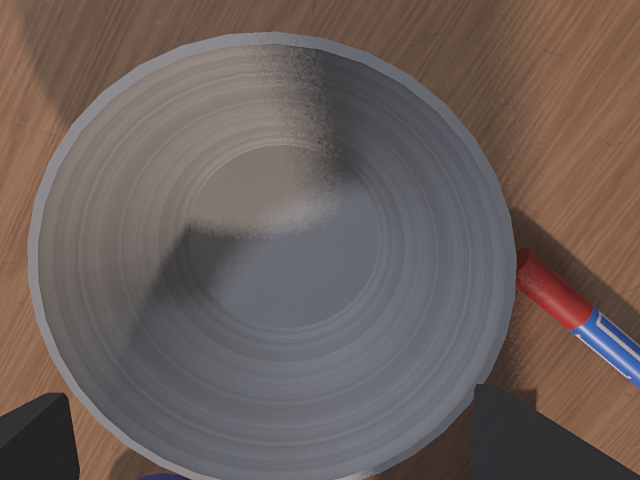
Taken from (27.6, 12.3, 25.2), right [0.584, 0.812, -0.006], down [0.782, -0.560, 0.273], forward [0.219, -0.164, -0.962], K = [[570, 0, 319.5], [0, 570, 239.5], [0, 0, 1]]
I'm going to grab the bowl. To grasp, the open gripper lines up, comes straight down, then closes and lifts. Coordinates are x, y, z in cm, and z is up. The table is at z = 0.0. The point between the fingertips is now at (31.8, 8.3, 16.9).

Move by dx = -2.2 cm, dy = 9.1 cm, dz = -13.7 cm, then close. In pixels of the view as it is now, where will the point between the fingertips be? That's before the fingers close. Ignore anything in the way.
(466, 39)

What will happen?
A finger hits the bowl on the way in.
